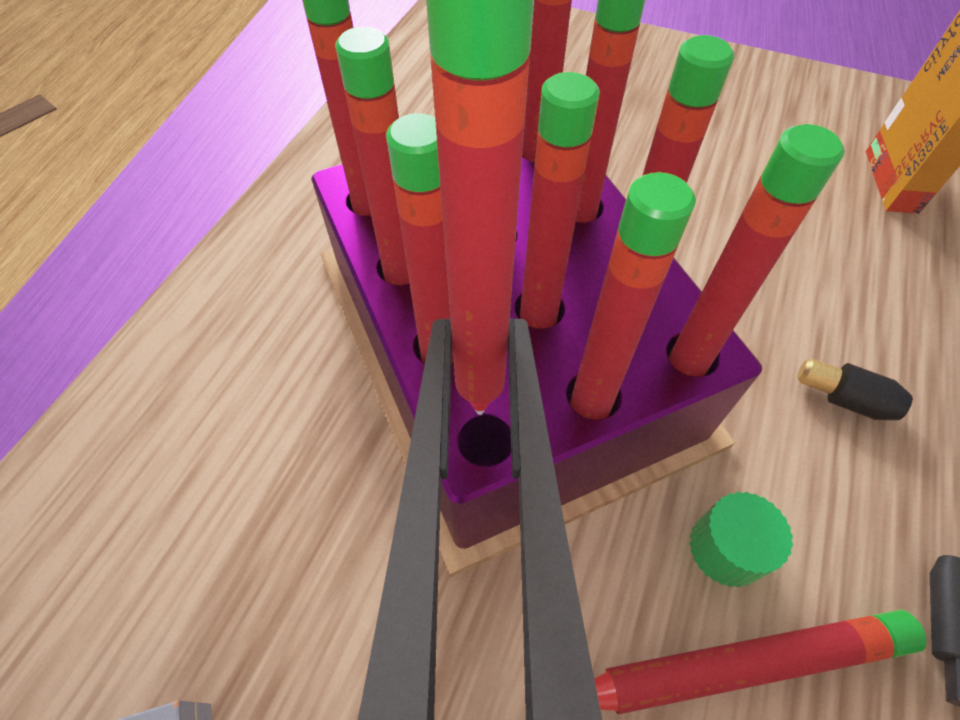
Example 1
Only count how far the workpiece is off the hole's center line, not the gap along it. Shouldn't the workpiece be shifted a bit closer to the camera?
Yes
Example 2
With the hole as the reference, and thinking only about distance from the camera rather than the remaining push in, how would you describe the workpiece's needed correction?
Closer to the camera
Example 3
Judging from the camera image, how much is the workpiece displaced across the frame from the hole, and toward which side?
1.7 mm toward the left
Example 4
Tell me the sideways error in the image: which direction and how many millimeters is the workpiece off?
Left, 1.7 mm
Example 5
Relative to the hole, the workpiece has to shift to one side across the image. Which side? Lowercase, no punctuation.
right
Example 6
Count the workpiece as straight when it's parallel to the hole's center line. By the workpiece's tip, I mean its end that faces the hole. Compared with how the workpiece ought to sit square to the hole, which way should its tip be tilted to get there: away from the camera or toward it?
Toward it
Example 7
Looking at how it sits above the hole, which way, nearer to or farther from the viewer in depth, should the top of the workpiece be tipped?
Away from the viewer
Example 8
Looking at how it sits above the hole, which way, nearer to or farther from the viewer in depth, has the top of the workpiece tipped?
Toward the viewer
